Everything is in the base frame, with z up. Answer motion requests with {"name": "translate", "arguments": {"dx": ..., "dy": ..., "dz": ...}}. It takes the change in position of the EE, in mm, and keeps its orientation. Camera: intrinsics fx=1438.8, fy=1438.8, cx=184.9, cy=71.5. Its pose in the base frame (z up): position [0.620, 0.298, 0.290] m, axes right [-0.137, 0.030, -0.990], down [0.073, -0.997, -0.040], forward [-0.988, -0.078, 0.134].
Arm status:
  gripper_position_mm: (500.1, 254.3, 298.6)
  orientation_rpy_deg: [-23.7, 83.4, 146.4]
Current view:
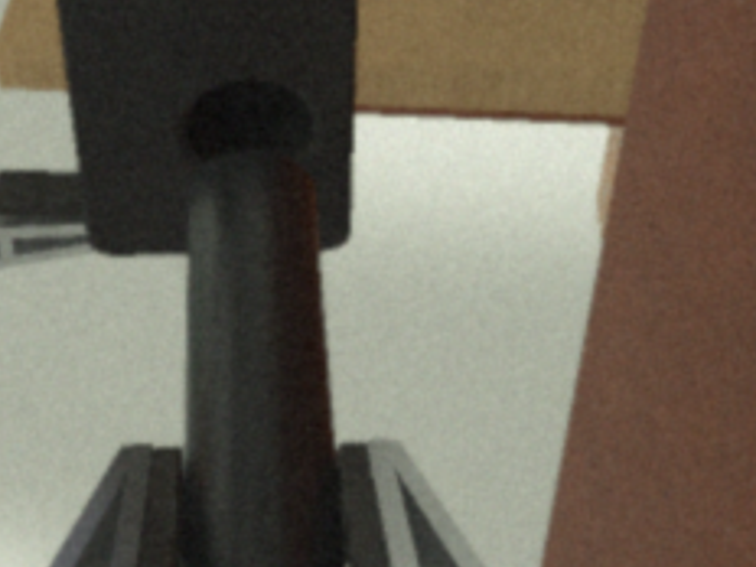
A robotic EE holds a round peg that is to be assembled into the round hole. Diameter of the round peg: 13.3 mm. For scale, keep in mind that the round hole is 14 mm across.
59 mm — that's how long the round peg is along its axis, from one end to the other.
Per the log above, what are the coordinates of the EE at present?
(500.1, 254.3, 298.6)

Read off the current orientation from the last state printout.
[-23.7, 83.4, 146.4]

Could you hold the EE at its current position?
{"name": "translate", "arguments": {"dx": 0.0, "dy": 0.0, "dz": 0.0}}

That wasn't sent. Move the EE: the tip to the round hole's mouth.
{"name": "translate", "arguments": {"dx": -8.3, "dy": 5.6, "dz": 1.2}}
